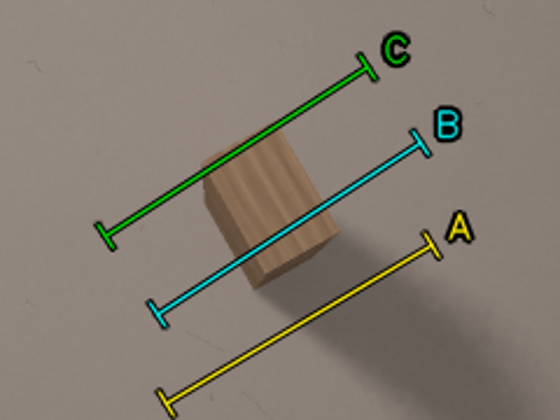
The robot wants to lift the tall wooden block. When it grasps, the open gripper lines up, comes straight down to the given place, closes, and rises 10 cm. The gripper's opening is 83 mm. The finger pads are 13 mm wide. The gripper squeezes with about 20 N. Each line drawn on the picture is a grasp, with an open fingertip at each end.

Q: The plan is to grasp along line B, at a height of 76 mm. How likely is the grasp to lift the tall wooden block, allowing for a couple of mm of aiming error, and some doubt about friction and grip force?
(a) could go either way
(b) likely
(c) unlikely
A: b
